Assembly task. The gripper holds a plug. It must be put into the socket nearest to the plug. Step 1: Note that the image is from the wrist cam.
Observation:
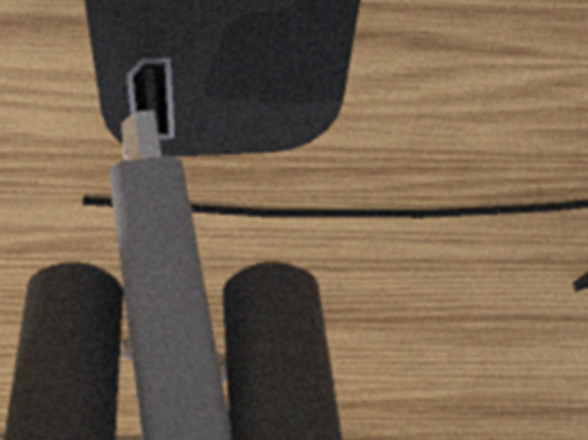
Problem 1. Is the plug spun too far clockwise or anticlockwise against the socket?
clockwise
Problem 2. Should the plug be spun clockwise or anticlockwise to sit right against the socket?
anticlockwise
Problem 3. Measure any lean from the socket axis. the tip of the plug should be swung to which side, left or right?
right
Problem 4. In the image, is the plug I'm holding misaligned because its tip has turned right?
No
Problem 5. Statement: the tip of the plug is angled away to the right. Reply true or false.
false
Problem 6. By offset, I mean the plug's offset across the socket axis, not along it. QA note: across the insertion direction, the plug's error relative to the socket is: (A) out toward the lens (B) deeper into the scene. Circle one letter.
A
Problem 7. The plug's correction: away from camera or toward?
Away from the camera.
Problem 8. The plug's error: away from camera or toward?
Toward the camera.
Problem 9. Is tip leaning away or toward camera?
toward
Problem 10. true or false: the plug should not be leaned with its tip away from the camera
false
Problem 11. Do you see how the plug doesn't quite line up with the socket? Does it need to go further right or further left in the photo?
It needs to go further right.
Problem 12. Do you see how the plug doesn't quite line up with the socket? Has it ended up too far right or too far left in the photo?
It's ended up too far left.
